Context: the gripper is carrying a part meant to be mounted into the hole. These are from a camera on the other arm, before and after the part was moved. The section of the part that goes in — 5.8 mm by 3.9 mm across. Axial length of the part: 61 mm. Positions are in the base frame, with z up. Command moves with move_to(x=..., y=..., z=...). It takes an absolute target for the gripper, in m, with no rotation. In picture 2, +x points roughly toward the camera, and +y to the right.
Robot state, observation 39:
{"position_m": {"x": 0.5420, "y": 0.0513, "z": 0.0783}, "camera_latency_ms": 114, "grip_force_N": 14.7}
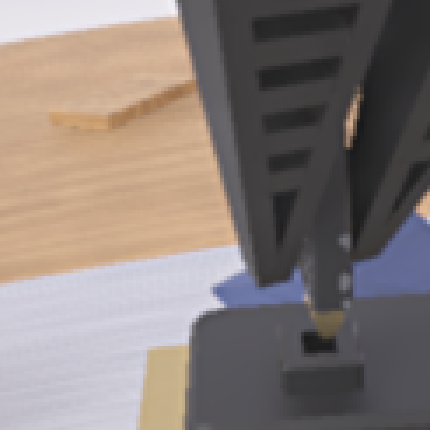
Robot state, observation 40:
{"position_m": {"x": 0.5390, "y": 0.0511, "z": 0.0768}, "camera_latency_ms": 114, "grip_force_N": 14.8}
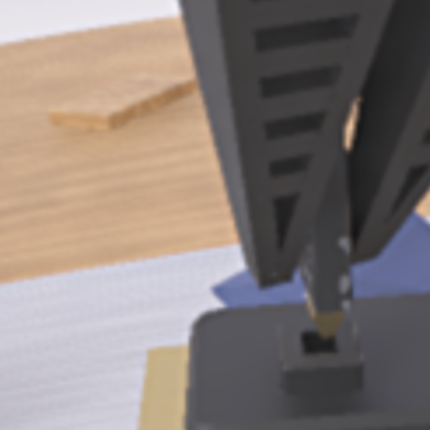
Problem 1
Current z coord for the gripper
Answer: 0.0768
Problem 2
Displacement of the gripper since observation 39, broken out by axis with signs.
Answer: {"x": -0.0030, "y": -0.0002, "z": -0.0015}
